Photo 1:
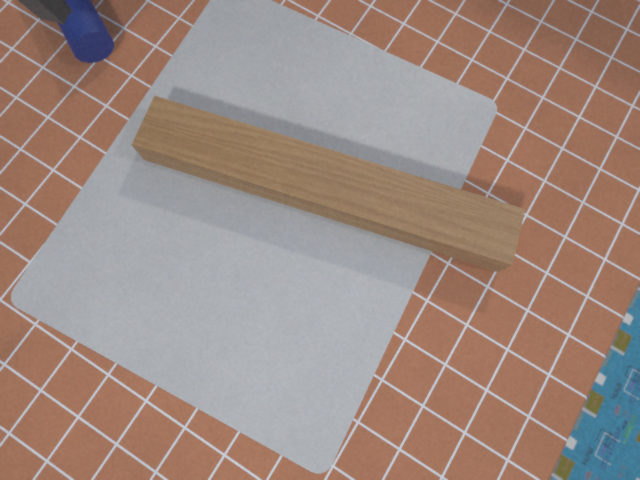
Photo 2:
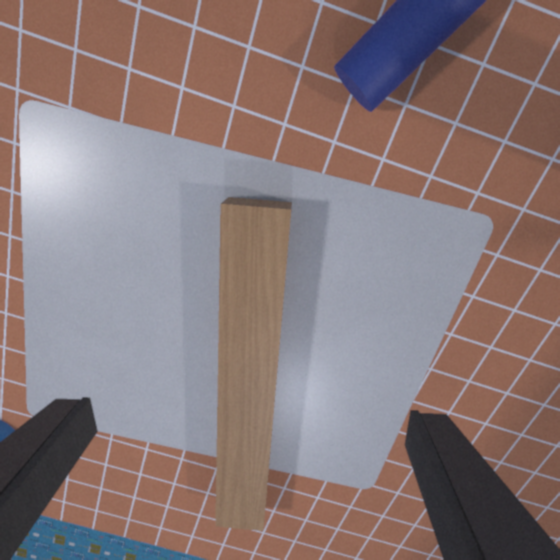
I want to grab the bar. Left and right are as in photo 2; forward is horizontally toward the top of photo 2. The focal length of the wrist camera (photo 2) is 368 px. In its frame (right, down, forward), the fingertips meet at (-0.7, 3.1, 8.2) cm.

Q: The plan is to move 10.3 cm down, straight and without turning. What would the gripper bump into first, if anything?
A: Nothing

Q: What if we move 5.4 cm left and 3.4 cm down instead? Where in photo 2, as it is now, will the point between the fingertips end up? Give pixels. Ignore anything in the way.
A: (91, 337)

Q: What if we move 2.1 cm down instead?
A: (257, 365)

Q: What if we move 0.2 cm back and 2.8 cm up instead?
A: (225, 559)

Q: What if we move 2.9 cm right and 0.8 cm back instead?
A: (373, 453)

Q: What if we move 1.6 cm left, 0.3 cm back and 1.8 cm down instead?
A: (196, 379)

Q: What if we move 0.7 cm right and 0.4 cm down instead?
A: (279, 408)

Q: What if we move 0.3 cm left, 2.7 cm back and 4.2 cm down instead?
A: (256, 395)

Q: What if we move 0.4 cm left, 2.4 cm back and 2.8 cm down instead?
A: (248, 416)
